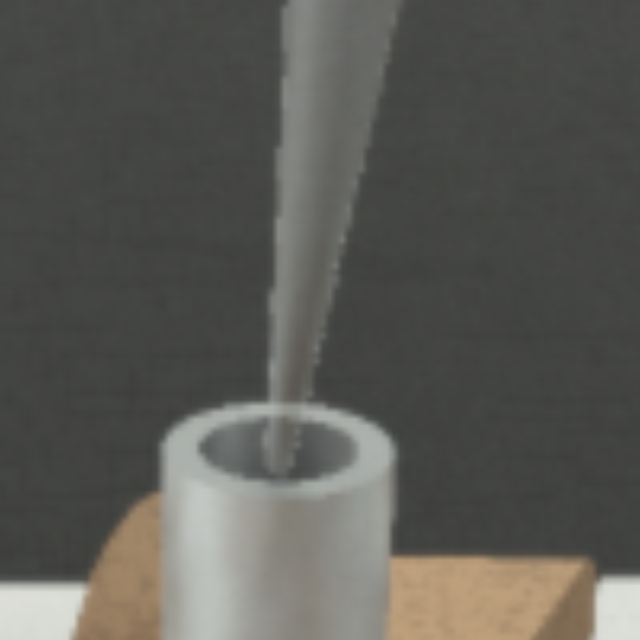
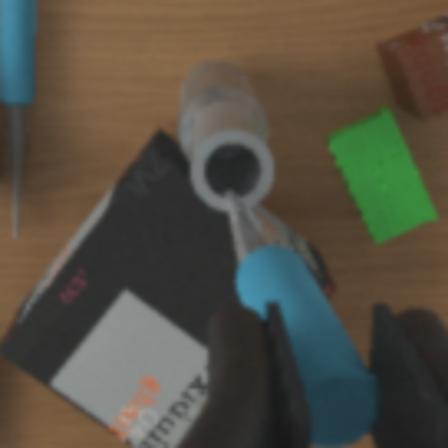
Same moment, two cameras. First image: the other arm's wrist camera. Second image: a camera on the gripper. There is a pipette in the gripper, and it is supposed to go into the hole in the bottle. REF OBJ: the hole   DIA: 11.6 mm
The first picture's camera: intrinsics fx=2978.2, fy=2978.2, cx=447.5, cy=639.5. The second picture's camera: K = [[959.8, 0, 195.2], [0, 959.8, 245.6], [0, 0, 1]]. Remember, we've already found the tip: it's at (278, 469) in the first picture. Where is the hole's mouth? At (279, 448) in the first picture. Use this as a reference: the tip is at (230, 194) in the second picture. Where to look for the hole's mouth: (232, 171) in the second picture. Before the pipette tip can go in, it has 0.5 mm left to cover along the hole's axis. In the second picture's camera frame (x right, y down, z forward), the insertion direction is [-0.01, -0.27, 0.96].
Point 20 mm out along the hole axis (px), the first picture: (283, 183)
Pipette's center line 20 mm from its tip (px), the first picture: (313, 209)
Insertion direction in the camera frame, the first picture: [-0.04, 0.88, 0.46]
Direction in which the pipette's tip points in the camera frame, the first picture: [-0.15, 0.85, 0.51]
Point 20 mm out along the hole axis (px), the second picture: (237, 192)
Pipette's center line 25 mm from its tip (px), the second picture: (249, 234)
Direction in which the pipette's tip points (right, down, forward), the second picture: [-0.11, -0.34, 0.94]
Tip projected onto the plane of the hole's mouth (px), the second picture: (229, 193)
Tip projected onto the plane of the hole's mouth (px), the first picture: (278, 475)

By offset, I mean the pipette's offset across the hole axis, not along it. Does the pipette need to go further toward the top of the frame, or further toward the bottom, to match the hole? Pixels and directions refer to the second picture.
Further toward the top

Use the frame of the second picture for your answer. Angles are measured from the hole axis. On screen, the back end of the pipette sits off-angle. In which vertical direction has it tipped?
Down

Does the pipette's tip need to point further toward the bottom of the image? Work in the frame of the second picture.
Yes

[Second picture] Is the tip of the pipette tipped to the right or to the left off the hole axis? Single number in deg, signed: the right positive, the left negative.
-6

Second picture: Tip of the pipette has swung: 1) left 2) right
1

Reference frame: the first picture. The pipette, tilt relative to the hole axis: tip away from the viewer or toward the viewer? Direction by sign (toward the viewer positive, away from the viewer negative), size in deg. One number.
-4

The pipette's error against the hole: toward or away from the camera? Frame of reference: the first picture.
Toward
